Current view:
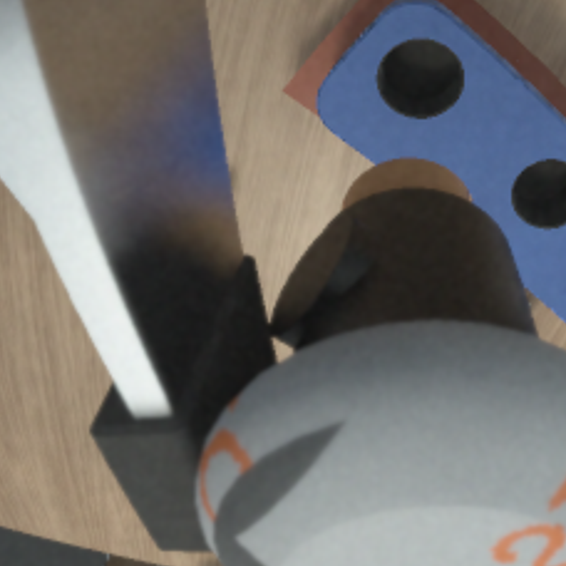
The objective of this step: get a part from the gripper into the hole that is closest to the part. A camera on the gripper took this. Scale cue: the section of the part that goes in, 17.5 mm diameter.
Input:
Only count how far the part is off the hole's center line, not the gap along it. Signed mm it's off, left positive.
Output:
2.1 mm

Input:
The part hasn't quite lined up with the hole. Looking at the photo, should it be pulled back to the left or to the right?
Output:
It should be pulled back to the right.

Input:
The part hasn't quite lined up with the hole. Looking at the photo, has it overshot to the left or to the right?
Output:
It has overshot to the left.

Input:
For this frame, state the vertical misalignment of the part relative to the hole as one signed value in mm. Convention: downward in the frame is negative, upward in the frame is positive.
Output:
-3.1 mm

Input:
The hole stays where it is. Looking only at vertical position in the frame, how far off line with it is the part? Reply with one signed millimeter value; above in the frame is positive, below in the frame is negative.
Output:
-3.1 mm

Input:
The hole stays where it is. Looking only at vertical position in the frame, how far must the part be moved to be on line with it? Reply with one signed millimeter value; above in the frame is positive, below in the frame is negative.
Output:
+3.1 mm

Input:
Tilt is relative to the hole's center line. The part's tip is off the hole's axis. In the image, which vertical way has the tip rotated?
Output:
Up

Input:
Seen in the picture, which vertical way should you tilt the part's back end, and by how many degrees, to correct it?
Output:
Up, 2°

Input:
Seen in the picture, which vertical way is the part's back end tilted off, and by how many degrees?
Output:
Down, 2°

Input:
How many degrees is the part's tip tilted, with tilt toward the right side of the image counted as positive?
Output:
-2°
